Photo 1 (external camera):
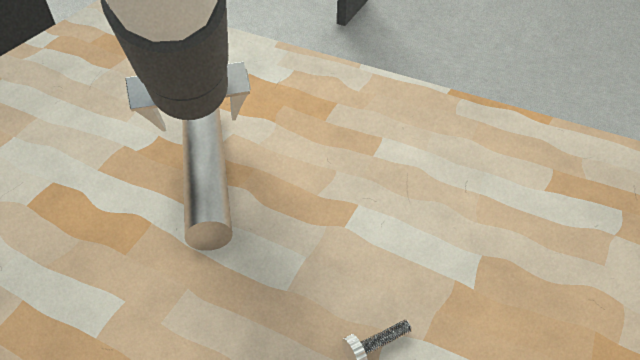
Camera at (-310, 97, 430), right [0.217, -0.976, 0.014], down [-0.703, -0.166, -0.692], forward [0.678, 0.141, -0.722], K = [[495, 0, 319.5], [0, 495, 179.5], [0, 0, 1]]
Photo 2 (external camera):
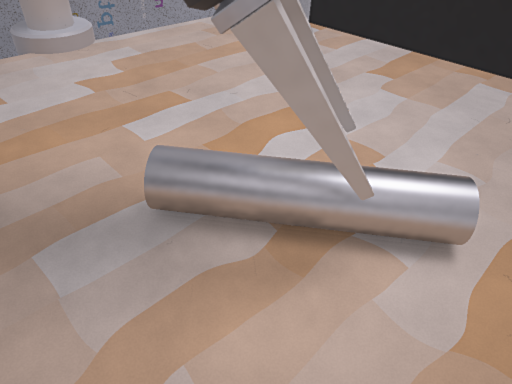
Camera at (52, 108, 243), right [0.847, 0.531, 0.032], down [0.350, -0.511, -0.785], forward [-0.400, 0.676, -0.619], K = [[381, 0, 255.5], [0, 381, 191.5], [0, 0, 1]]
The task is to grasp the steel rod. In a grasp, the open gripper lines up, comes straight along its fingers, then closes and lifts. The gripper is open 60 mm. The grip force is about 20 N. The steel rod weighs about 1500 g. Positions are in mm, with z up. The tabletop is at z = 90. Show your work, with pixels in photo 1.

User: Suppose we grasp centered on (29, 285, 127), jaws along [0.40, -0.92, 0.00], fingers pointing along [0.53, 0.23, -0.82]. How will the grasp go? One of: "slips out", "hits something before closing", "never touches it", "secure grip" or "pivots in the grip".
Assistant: Open fingertips: (168, 121) and (232, 114)
Their height above the table: 37 mm
Way in: clear.
The fingers overlap it by 4 mm from their tips.
They meet a corner or a slope.
That's too steep for friction to hold.
Answer: slips out
